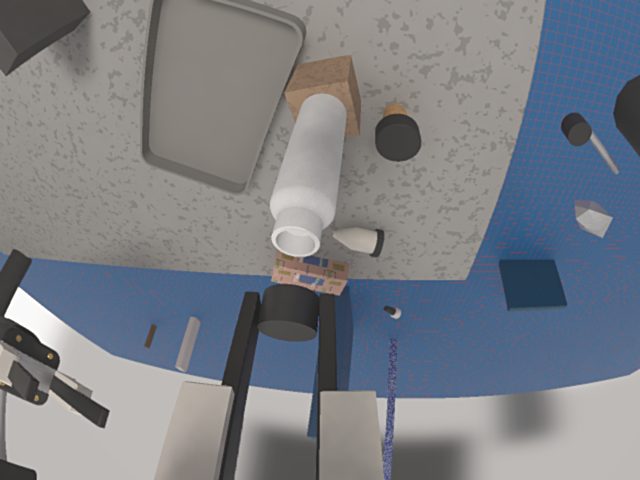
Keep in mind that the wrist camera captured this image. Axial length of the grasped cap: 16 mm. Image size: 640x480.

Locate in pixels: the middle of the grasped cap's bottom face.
(291, 297)
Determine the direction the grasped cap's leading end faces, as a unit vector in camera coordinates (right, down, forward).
[0.08, -0.81, 0.59]
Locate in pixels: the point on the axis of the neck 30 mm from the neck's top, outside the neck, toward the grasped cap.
(281, 309)
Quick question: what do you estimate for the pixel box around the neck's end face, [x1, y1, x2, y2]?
[271, 227, 319, 257]
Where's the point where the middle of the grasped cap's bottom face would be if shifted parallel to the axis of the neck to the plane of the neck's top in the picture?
(297, 268)
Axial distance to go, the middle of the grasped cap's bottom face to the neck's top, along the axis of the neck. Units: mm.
14.7 mm
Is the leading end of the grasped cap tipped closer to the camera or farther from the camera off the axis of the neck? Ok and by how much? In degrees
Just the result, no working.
1.5° closer
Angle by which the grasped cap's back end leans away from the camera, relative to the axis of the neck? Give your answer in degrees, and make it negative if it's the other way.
1.5
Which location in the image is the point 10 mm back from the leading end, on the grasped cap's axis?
(288, 318)
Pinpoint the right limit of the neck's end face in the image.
(319, 247)
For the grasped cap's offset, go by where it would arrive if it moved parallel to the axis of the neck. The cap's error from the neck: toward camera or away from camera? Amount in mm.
Away from camera, 18.7 mm.
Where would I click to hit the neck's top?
(295, 243)
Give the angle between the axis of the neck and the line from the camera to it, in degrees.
53.6
